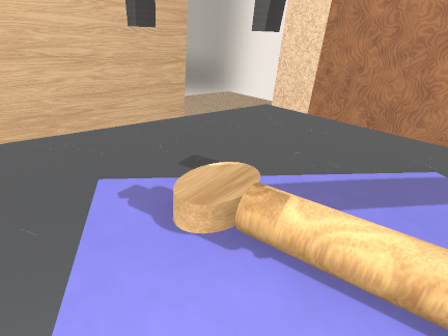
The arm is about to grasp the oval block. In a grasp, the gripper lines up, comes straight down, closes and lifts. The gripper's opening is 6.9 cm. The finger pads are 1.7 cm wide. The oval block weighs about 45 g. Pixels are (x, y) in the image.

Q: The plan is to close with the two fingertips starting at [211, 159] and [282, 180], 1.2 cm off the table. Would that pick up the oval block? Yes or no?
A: No
